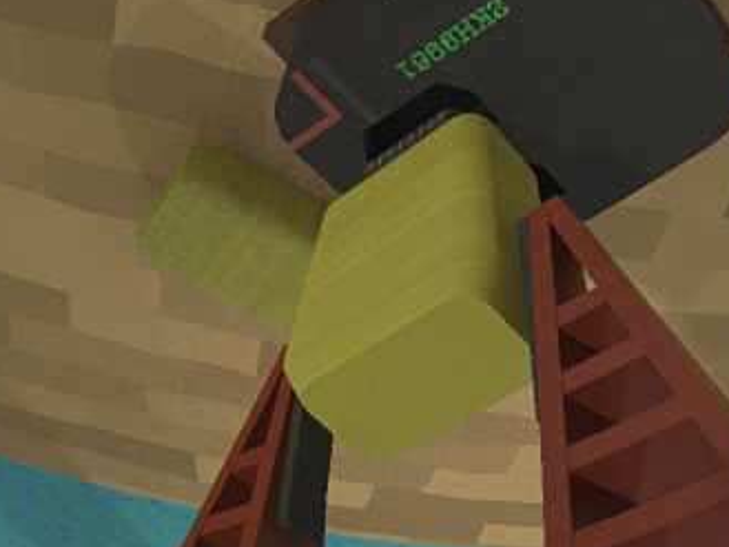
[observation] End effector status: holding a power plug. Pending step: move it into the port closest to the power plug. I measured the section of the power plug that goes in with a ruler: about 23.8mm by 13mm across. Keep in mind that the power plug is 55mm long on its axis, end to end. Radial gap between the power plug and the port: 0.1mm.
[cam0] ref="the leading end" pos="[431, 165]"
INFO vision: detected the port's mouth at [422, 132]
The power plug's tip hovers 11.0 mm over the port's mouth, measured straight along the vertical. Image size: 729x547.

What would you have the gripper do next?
Tilt the power plug's tail end 11.7° away from the viewer, pivoting on its leading end. Move the power plug 1.6 mm to the left and 1.5 mm away from the viewer. Then push it straight in.
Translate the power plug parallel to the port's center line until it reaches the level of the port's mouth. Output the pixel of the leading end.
[432, 126]
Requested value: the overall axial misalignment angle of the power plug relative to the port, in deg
11.7
